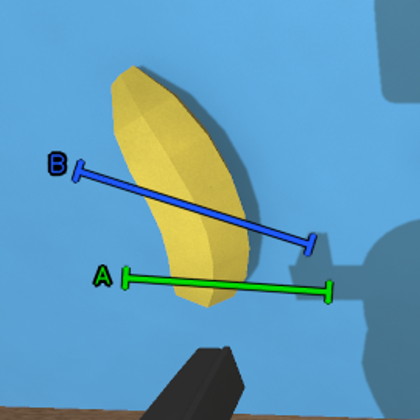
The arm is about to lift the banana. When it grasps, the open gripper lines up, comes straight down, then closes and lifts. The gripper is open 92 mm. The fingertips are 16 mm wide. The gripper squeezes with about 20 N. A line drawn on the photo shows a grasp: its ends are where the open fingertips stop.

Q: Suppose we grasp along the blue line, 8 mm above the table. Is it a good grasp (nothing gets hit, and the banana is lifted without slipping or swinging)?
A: Yes
